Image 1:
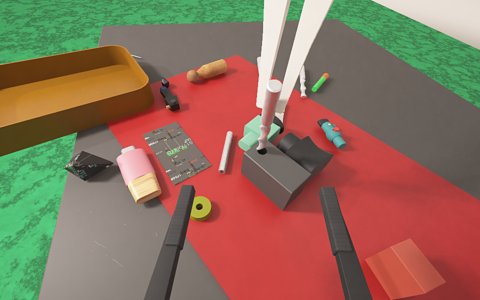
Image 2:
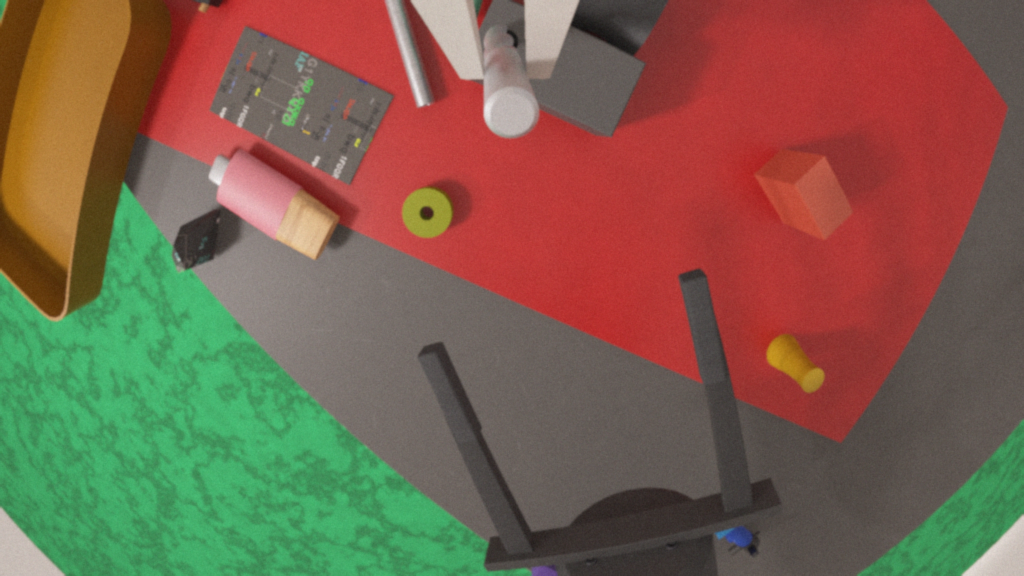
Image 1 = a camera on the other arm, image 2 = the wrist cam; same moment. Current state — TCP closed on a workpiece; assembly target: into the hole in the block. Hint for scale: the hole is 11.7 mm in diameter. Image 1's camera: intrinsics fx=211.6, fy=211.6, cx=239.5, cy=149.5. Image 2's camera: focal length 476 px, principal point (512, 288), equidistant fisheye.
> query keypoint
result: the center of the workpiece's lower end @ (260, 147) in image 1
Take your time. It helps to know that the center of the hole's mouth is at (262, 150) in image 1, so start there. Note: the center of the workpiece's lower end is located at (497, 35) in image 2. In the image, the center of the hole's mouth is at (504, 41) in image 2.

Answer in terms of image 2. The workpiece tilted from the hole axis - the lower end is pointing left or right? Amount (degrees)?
left, 3°
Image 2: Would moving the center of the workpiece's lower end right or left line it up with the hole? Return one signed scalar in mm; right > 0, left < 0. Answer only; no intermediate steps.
3.1
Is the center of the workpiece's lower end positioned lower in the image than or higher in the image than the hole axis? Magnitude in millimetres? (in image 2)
higher, 2.7 mm
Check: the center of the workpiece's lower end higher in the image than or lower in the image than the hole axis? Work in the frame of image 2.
higher
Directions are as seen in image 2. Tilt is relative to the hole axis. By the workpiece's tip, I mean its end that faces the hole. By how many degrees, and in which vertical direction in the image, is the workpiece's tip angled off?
19° up
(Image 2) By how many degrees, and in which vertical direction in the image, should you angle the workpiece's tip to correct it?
19° down
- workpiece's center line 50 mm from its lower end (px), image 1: (264, 128)
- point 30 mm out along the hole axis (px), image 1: (266, 132)
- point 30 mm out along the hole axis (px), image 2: (503, 27)
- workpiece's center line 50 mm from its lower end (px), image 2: (501, 56)
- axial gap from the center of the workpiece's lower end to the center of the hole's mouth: 1.5 mm
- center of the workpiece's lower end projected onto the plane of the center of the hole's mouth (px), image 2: (497, 35)
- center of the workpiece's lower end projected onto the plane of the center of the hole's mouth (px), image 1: (260, 148)
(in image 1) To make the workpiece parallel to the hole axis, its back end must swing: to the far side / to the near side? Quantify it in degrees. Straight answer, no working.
far side, 20°
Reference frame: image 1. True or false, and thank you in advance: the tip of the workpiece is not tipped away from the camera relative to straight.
False
